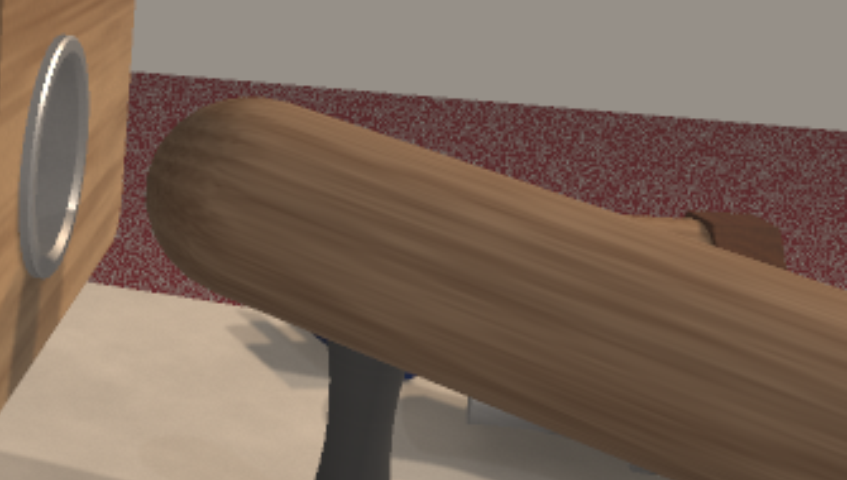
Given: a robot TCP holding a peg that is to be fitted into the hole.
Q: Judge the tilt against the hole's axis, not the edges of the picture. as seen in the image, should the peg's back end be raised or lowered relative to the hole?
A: it should be raised.
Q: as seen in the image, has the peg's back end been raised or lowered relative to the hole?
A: it's been lowered.
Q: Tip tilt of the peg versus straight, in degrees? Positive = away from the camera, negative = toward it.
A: -3°
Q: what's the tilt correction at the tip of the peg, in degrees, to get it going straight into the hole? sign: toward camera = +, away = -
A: -3°
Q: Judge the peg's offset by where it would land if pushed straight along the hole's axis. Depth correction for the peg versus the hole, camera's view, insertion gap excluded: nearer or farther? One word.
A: nearer
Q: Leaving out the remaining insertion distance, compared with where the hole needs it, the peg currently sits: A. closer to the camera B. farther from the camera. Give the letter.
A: B
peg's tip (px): [153, 161]
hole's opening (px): [63, 157]
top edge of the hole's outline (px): [74, 58]
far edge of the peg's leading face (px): [155, 161]
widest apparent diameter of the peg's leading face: 39 px
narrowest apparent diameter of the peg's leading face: 3 px
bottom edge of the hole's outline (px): [51, 256]
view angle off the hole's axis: 78°
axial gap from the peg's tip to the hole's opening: 1.08 cm
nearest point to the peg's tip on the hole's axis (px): [147, 167]
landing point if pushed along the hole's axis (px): [71, 151]
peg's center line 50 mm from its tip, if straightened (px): [607, 217]
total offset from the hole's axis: 0.53 cm
